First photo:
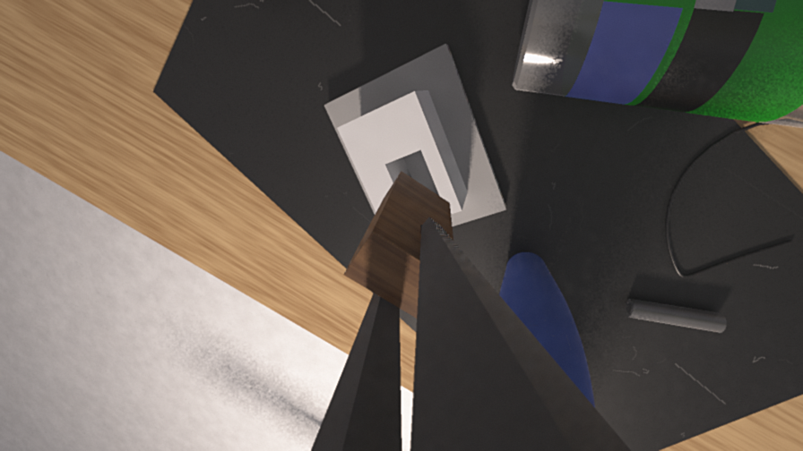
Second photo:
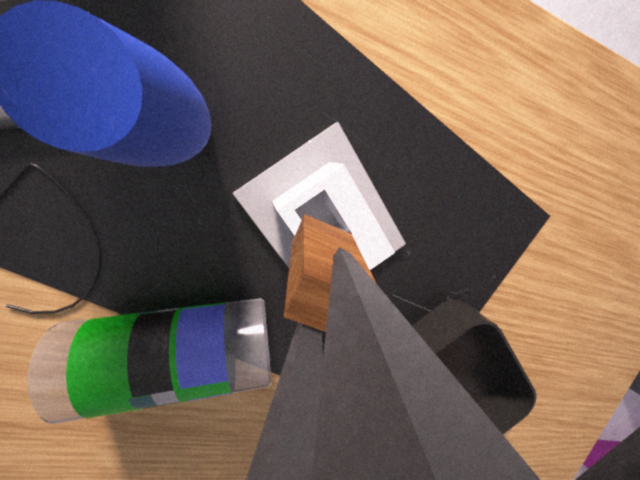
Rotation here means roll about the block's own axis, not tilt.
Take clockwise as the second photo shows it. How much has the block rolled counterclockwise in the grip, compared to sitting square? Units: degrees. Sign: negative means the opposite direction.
+5
